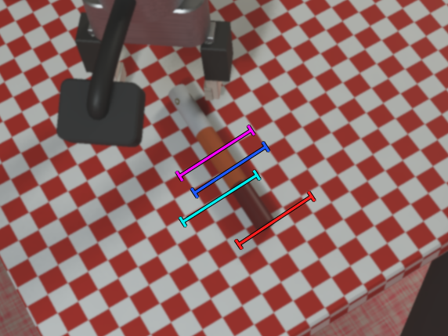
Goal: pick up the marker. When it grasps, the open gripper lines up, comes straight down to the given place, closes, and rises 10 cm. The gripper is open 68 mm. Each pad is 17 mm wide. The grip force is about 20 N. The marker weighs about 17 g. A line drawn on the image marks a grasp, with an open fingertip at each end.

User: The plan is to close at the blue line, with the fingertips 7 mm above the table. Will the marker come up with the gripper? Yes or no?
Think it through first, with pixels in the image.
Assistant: Open fingertips: (194, 192) and (265, 146)
Way in: clear.
The fingers overlap it by 9 mm from their tips.
Width at the pads: 16 mm
Once gripped, the pads press on it head-on.
Weight: about 17 g
Center of mass: (220, 156), 14 mm horizontally from the middle of where it's gripped
The pads can hold that.
Answer: Yes
